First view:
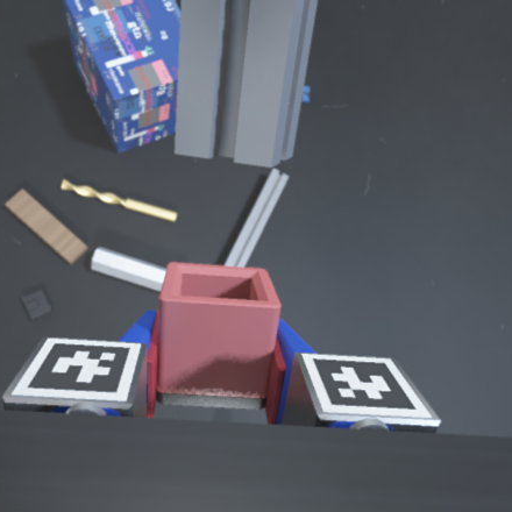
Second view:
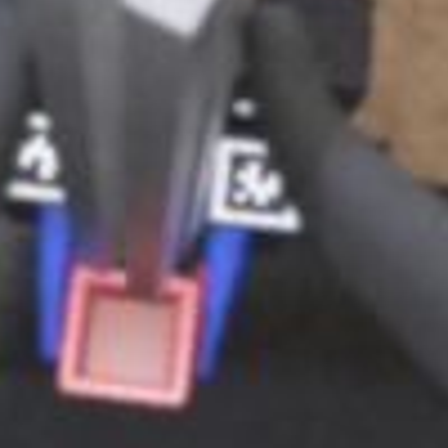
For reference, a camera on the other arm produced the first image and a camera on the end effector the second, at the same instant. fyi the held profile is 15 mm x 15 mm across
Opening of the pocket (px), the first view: (218, 281)
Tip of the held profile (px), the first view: (236, 155)
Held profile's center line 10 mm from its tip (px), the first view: (244, 85)
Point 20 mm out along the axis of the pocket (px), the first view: (227, 185)
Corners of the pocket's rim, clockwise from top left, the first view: (182, 267), (252, 272), (261, 298), (178, 292)
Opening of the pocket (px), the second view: (129, 335)
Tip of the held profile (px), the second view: (137, 246)
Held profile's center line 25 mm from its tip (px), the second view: (138, 217)
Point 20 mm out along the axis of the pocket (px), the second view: (129, 330)
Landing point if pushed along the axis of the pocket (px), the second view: (136, 262)
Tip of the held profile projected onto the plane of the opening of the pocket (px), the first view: (222, 307)
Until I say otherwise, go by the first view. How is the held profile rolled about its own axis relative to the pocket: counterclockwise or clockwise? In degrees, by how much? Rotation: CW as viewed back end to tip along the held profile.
21 deg clockwise
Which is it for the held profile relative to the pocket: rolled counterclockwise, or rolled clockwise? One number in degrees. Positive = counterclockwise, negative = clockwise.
-21
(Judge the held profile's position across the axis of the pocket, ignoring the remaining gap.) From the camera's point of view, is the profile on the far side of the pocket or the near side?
The near side
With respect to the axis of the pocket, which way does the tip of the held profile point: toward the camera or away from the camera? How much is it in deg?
4 deg away
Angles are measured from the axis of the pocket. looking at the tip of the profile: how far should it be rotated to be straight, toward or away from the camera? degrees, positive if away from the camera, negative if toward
-4°
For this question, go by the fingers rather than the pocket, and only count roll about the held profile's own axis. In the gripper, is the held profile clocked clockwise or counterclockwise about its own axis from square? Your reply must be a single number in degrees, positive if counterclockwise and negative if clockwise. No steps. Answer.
-29
